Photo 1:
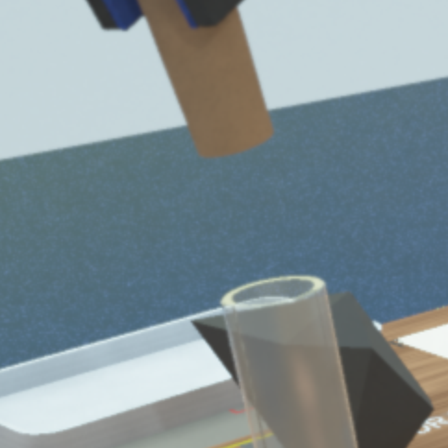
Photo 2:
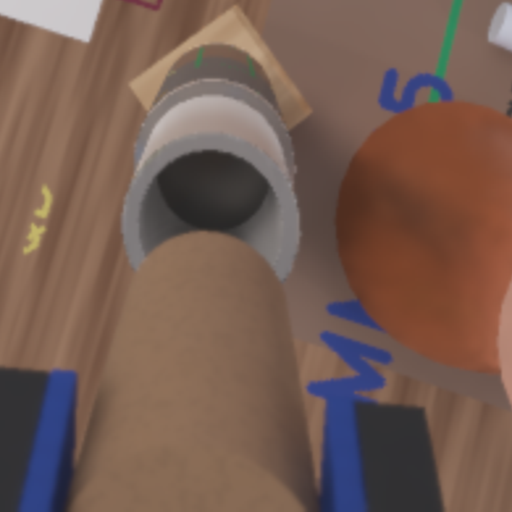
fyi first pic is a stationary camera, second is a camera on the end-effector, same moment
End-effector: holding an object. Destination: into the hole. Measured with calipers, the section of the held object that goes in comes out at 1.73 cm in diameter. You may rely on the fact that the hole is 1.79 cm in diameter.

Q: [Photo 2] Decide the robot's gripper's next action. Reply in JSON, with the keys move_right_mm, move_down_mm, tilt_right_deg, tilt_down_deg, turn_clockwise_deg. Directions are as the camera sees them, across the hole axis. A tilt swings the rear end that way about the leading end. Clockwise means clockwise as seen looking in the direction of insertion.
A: {"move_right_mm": 0.0, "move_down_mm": -1.5, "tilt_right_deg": 1, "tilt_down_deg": -9, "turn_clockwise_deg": 0}

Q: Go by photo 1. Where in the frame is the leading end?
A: (235, 142)

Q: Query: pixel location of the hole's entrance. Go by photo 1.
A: (272, 291)

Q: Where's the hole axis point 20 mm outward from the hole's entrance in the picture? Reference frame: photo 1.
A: (252, 196)

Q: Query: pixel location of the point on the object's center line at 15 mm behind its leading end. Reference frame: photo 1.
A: (211, 68)

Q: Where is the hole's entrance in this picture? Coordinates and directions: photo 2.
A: (210, 225)

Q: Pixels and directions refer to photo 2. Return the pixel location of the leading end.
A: (206, 313)

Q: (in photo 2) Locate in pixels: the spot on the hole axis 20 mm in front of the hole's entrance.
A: (208, 267)

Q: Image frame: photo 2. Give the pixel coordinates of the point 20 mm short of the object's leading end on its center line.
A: (199, 427)

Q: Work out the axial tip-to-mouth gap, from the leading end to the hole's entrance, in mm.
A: 31.5

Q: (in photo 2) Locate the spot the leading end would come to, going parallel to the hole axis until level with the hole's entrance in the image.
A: (210, 238)

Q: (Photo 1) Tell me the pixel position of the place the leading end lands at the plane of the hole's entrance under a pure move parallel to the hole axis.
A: (268, 293)

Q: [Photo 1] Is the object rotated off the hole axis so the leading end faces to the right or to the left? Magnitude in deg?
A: 7° right
